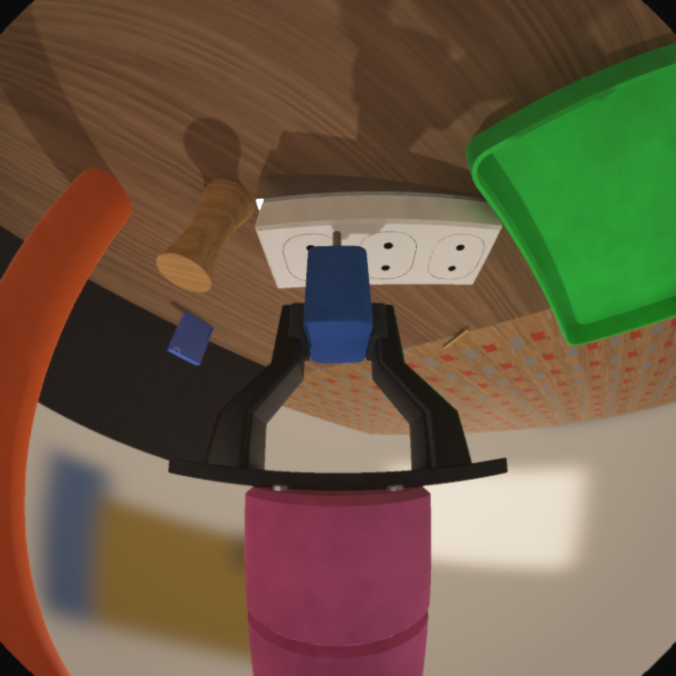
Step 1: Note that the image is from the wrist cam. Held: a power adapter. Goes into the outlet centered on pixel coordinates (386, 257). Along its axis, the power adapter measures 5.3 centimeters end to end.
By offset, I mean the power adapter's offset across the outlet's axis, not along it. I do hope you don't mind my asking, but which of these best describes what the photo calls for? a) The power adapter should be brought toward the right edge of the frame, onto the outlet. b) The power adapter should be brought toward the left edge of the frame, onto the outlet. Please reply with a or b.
a
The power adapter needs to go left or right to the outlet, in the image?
Right
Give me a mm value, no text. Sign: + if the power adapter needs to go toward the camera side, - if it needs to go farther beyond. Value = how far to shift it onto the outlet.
-21
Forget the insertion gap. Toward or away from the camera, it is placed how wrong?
Too much toward the camera
